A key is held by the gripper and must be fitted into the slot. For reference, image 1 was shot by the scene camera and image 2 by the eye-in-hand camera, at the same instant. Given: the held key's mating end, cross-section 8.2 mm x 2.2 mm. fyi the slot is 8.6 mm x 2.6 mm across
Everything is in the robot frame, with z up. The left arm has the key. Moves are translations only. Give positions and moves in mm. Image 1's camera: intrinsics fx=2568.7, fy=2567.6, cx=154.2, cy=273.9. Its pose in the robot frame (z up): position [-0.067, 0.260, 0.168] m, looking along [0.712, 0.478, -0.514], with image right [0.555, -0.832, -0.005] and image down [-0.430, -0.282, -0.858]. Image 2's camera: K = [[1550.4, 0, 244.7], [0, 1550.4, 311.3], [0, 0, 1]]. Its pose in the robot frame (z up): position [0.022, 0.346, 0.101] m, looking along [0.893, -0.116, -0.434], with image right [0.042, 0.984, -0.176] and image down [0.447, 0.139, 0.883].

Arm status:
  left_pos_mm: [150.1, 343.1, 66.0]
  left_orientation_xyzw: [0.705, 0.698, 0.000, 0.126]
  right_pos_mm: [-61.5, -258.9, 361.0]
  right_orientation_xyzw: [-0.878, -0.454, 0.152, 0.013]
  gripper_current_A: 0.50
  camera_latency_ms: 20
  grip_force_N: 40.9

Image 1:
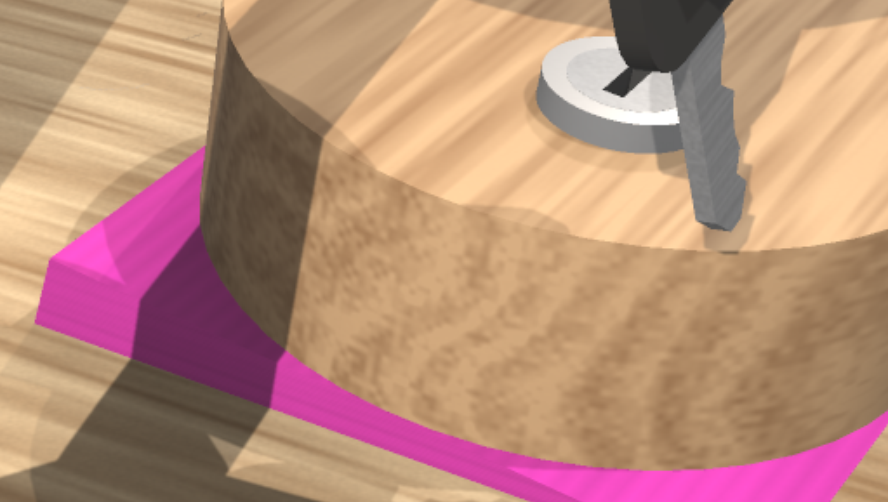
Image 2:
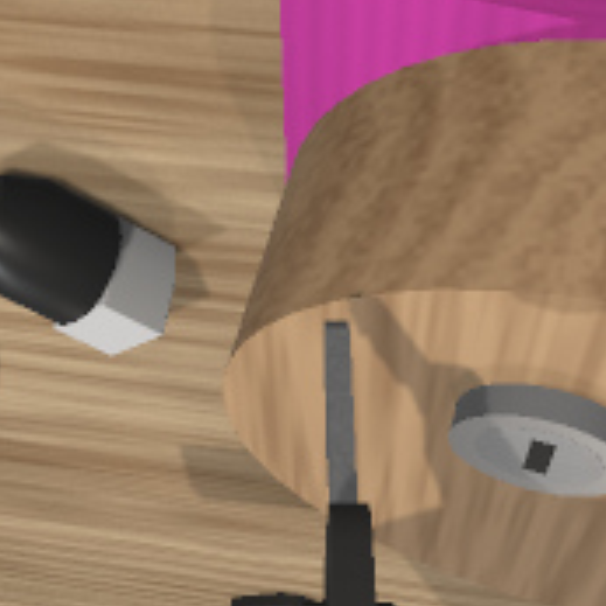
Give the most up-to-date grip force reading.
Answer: 40.9 N
